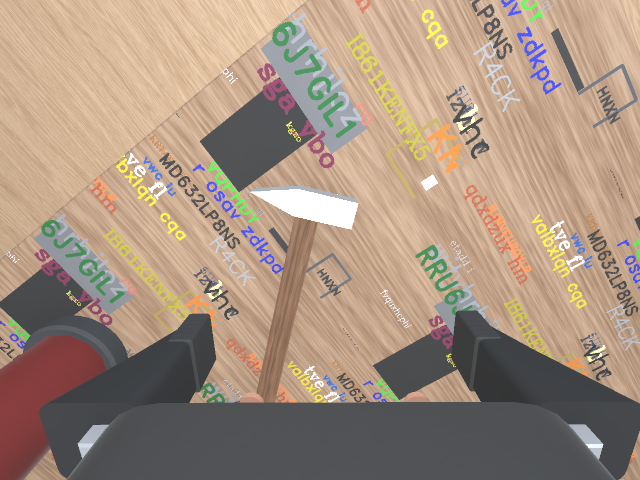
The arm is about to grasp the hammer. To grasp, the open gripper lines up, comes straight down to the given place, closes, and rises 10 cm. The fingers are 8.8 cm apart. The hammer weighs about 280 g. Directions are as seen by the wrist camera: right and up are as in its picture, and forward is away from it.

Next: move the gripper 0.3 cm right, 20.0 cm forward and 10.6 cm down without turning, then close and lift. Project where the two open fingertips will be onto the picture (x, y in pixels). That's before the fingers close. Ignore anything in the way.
(282, 384) and (372, 383)

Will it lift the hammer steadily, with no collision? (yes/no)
no
